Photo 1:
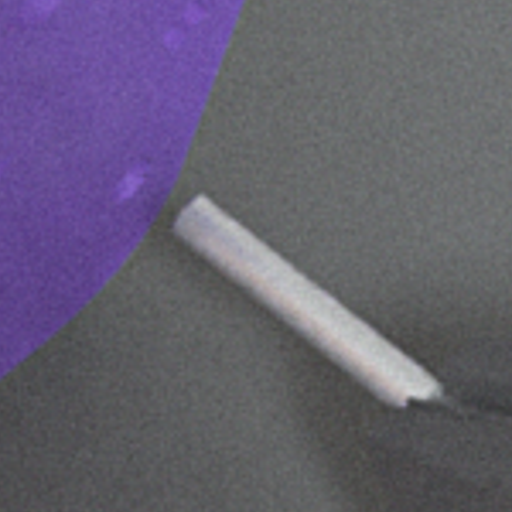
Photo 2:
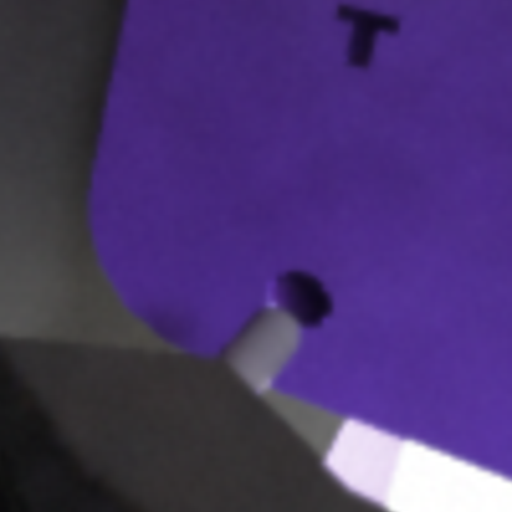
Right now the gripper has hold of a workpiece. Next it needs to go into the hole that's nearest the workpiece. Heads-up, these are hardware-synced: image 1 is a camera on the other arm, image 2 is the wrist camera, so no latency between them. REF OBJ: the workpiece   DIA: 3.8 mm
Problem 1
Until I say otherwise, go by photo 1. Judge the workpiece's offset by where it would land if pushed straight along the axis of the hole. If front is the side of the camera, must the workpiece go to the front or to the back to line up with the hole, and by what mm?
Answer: To the front, 0.9 mm.
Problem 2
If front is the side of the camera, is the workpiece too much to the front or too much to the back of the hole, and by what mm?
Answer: Too much to the back, 0.9 mm.
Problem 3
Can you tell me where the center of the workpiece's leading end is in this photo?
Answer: (184, 212)
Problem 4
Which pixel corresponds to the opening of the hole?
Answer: (130, 181)
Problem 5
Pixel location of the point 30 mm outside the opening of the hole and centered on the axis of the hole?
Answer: (446, 433)
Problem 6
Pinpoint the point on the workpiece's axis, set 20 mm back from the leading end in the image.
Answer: (394, 379)
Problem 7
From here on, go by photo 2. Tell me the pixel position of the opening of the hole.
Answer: (299, 299)
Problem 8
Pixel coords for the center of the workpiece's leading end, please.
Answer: (275, 330)
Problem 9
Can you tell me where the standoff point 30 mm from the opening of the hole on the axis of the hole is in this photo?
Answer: (170, 451)
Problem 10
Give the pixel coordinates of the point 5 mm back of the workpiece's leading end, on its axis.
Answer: (256, 353)
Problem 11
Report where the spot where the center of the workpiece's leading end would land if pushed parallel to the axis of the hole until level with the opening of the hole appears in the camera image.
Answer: (291, 311)
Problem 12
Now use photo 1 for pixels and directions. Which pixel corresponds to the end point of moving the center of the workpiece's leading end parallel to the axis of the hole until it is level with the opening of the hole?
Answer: (139, 176)
